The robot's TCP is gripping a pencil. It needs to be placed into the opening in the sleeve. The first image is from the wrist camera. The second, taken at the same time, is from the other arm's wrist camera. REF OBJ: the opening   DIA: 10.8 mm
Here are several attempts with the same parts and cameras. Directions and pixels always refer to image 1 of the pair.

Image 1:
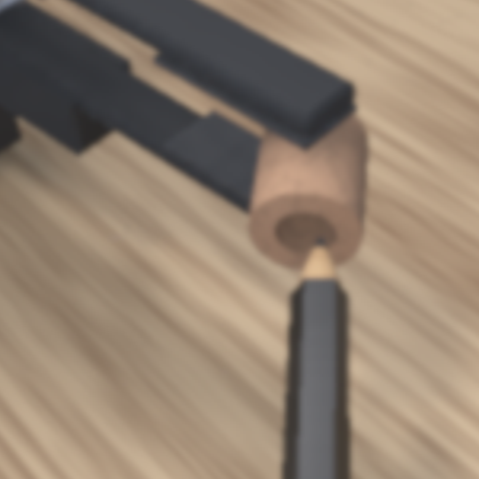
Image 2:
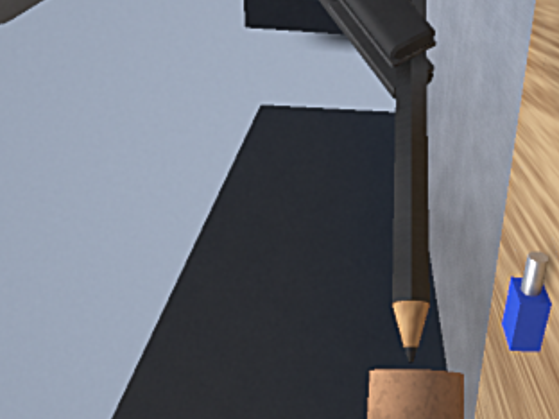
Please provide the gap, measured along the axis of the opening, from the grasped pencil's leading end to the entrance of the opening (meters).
0.0024 m

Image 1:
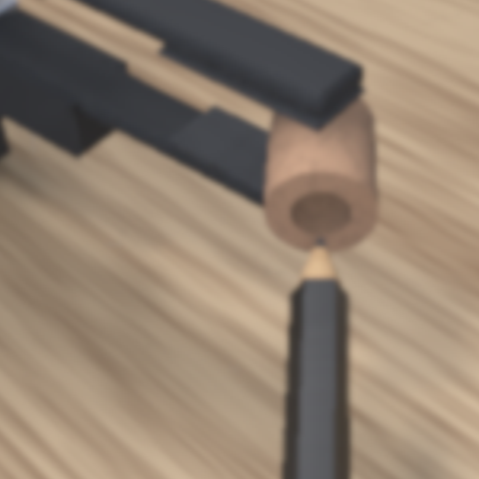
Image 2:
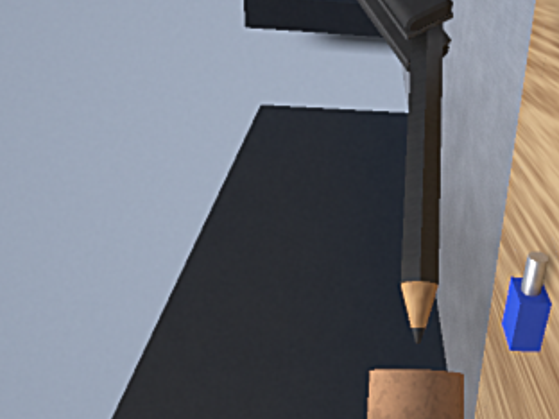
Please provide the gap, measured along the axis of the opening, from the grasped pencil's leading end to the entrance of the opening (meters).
0.0062 m

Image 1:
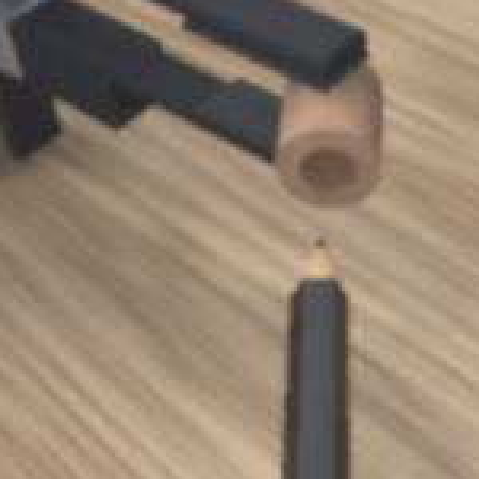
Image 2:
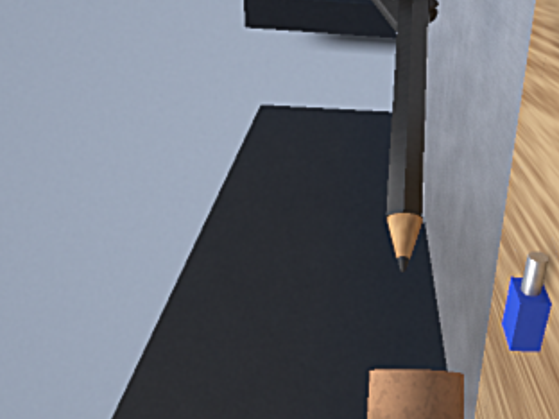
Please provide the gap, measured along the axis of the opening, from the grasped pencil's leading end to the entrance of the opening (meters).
0.0219 m
